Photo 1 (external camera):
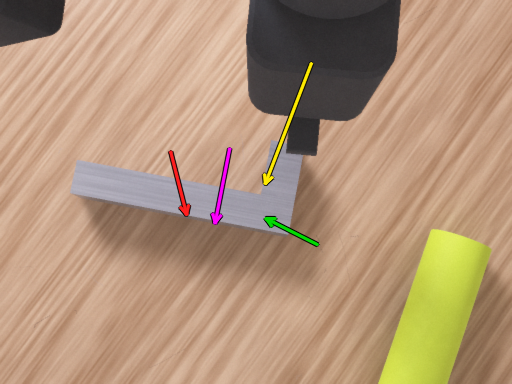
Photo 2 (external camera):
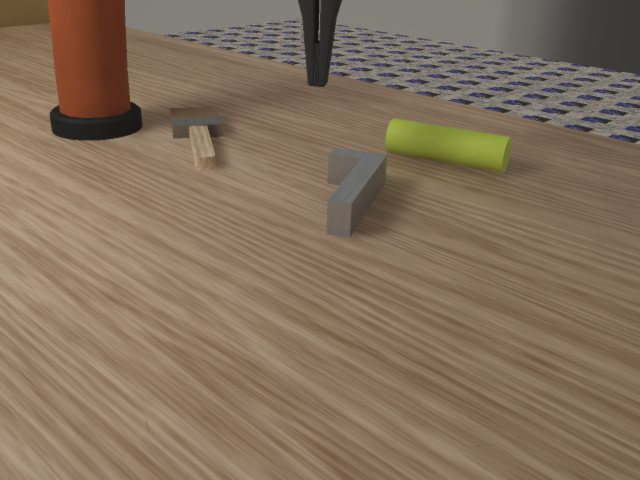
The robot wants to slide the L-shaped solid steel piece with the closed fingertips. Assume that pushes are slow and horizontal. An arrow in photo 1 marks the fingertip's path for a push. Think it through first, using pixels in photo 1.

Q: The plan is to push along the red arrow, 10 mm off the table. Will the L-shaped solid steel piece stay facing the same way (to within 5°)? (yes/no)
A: Center of mass: (204, 194)
Path: (170, 152) to (186, 214)
Looking along the push, its line passes 12 mm right of the center of mass.
Pushing on the right turns it counterclockwise.
Answer: no
